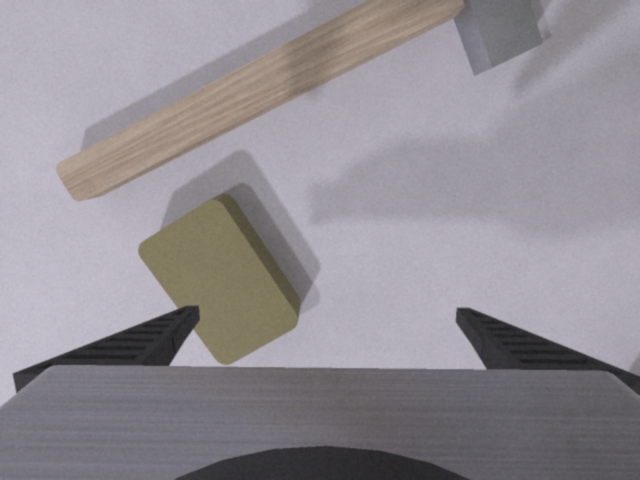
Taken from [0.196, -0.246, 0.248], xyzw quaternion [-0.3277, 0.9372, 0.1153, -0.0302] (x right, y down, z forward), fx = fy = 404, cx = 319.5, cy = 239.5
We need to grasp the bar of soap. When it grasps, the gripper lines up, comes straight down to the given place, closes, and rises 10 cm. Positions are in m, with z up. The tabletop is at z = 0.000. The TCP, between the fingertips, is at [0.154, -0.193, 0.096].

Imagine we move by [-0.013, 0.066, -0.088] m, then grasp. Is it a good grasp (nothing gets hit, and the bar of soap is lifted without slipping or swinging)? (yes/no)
no
